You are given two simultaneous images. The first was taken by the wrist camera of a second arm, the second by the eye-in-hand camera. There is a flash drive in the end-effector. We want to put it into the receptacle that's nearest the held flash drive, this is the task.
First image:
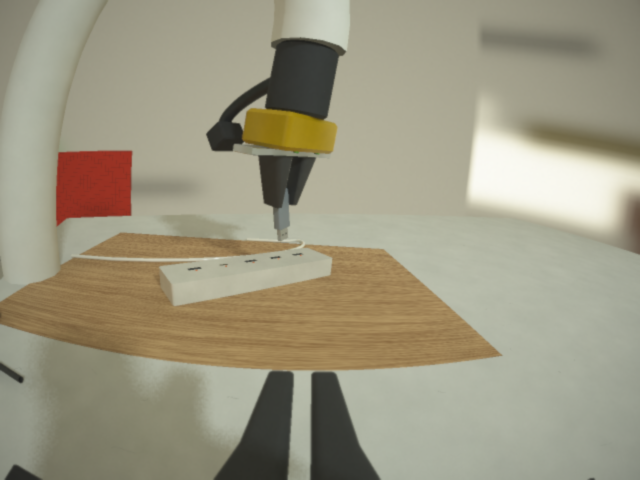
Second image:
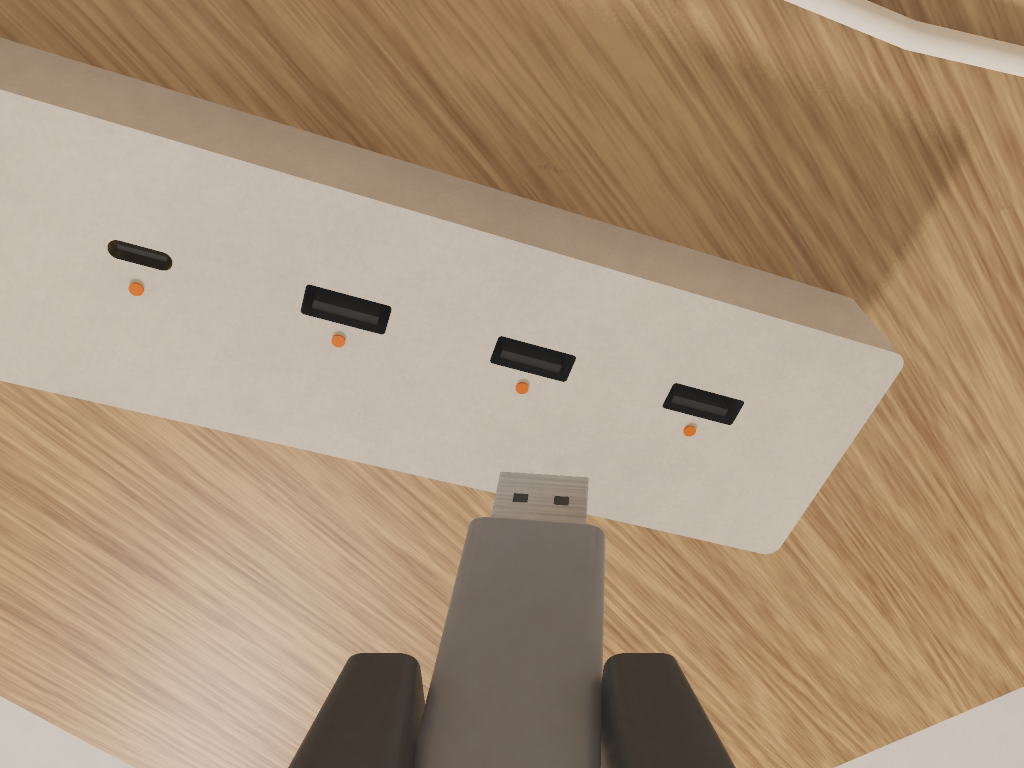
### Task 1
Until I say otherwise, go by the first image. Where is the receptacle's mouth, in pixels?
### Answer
(275, 257)
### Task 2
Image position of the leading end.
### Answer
(283, 239)
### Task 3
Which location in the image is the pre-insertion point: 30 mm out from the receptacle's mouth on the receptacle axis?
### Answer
(277, 228)
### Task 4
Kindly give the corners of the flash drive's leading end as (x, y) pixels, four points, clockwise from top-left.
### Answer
(277, 240), (284, 237), (288, 237), (281, 241)
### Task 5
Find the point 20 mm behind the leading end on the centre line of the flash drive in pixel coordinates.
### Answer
(281, 219)
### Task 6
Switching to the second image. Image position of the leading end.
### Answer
(544, 486)
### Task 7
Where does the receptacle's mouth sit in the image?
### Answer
(533, 359)
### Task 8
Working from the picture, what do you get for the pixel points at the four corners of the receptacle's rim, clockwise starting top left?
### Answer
(499, 335), (577, 356), (565, 382), (489, 362)
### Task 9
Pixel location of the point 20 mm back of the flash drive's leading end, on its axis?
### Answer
(530, 591)
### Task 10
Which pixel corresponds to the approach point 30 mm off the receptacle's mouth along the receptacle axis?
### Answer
(548, 487)
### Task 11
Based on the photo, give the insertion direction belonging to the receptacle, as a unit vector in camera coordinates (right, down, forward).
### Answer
[-0.04, -0.54, 0.84]
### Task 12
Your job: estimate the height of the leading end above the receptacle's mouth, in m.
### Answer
0.0206
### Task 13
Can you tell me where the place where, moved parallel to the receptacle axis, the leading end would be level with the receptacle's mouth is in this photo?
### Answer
(534, 401)
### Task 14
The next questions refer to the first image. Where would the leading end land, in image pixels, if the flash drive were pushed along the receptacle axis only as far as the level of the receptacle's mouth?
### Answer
(281, 259)
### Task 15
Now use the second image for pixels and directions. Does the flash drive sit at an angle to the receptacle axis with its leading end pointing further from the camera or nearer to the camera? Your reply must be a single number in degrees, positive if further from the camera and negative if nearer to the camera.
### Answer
4
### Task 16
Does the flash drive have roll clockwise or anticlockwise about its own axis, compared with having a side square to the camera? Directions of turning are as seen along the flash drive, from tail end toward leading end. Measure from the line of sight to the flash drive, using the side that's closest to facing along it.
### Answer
anticlockwise
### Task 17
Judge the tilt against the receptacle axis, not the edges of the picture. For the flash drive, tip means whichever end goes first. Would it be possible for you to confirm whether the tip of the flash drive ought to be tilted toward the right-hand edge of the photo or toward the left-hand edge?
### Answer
It ought to be tilted toward the left-hand edge.
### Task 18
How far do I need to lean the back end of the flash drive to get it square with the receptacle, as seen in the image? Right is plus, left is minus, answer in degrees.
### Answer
8°
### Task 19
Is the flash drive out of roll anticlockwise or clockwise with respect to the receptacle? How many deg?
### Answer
19° anticlockwise
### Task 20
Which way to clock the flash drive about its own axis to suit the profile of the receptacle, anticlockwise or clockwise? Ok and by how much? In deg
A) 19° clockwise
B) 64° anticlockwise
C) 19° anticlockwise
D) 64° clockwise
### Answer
A
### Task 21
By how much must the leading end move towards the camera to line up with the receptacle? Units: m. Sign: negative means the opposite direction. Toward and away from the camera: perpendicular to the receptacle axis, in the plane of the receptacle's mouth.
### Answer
0.0078
